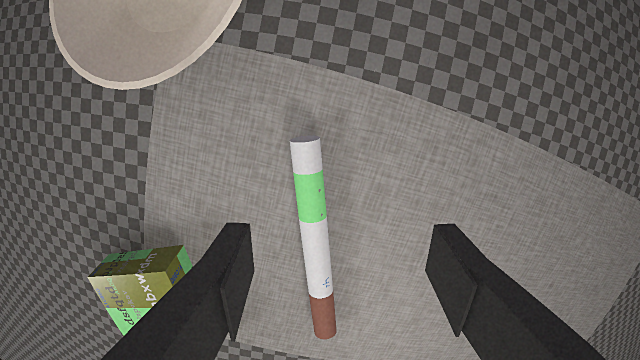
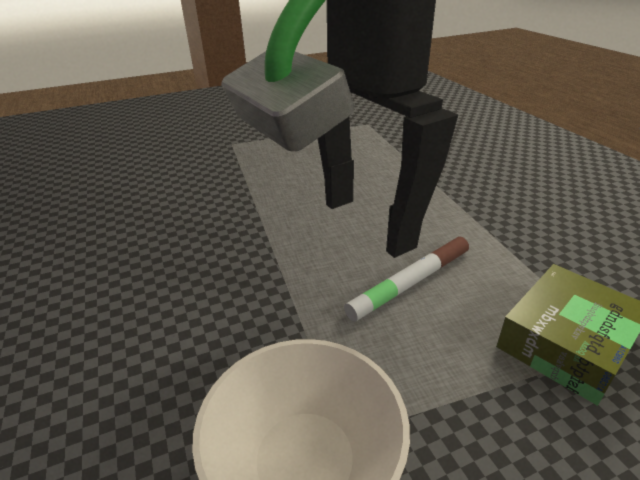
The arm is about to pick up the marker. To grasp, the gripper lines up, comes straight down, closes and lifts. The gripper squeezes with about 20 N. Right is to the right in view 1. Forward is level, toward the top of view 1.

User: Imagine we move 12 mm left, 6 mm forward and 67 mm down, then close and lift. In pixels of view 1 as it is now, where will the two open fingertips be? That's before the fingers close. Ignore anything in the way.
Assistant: (253, 175) and (373, 177)

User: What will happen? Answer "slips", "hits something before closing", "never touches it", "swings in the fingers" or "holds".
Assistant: holds

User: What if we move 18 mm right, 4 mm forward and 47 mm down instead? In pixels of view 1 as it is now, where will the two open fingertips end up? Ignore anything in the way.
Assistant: (305, 191) and (434, 192)

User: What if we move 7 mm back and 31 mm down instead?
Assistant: (266, 225) and (407, 226)
